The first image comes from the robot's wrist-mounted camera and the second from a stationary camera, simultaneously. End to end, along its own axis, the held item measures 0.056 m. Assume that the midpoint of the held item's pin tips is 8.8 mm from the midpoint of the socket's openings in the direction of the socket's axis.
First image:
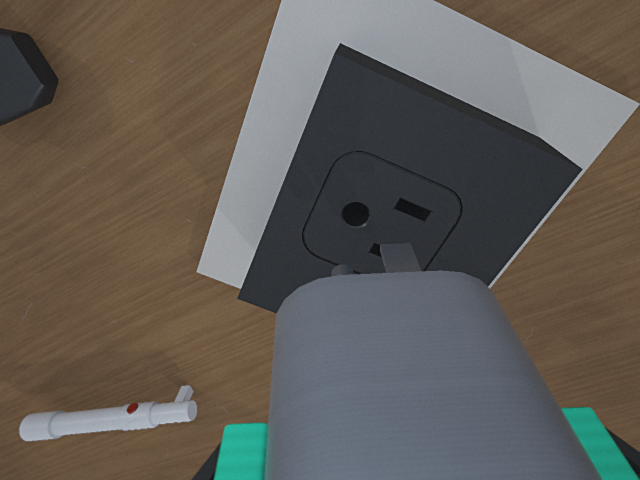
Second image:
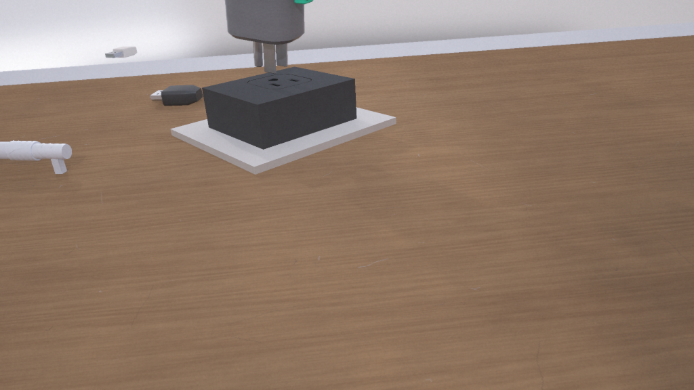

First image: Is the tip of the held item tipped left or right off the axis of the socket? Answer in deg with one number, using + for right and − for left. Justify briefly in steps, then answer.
Tip at (369, 270)
30 mm back along its center line: (395, 389)
If it were straight, that would be at (372, 379)
The difference has a component of 23.2 px right
At about 6.49 px/mm, that's 23.2 / 6.49 = 3.6 mm
Its back end leans asin(3.6 / 30) = 7° that way, so its tip points left
Final answer: -7

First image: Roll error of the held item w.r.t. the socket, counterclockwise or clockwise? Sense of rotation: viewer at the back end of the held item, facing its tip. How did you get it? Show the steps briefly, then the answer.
Across its tip, its midline runs from (331, 272) to (406, 268)
Matched to the socket, that would run from (334, 259) to (401, 280)
So it's rolled about 24° counterclockwise
Final answer: Counterclockwise

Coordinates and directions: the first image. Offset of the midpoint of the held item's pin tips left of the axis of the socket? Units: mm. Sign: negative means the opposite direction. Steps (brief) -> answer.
Tip at (369, 270), socket at (379, 225)
Gap along the axis ≈ 8.8 mm
Pushed straight in, it lands at (368, 249)
Its miss has a component of 11.9 px left
Scale that way ≈ 4.34 px/mm
Offset = 11.9 / 4.34 = 2.7 mm
Final answer: 2.7

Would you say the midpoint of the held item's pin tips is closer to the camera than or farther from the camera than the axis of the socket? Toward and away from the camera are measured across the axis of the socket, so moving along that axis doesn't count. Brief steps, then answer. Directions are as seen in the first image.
The first image: tip at (369, 270), socket at (379, 225)
The second image: tip at (268, 67), socket at (279, 81)
Let g be the gap along the axis, d the offset away from the first image's camera, and s the offset to the right in the first image
s ≈ -2.7 mm
In the first image it looks 9.6 mm out along the axis: 0.47 g + 0.88 d + 0.03 s = 9.6
In the second image it looks 7.6 mm out along the axis: 0.97 g - 0.2 d - 0.1 s = 7.6
Solving: g = 8.9 mm, d = 6.3 mm
Final answer: Farther

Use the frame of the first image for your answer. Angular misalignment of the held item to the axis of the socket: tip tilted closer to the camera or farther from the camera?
Closer

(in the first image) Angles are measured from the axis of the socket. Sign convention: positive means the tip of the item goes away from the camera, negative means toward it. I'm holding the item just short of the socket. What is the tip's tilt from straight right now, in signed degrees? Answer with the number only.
-5

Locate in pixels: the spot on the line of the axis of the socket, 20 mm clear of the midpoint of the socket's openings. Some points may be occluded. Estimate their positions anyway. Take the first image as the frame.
(383, 275)

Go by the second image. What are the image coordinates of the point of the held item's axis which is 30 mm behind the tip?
(265, 10)

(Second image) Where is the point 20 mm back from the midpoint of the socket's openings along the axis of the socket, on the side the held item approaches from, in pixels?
(275, 44)

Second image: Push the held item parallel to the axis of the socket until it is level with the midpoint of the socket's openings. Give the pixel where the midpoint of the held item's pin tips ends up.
(269, 83)
